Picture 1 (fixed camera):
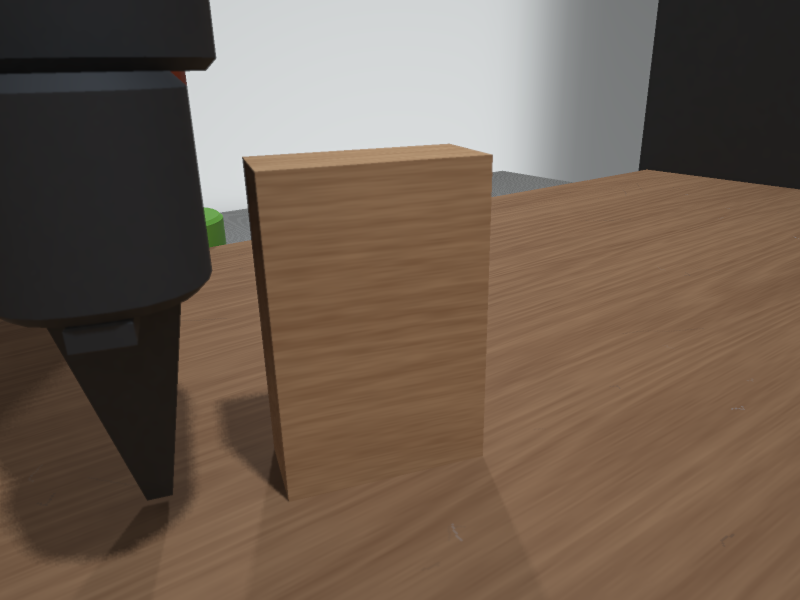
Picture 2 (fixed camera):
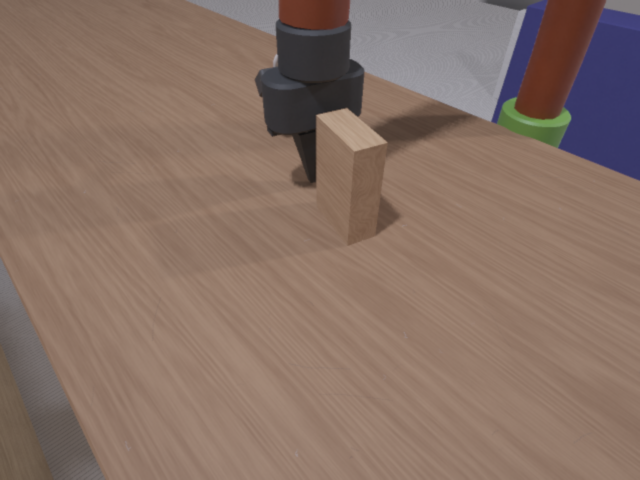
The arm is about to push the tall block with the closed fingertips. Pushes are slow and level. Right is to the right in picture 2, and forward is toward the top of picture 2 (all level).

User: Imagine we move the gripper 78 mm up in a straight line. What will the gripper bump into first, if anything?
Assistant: Nothing
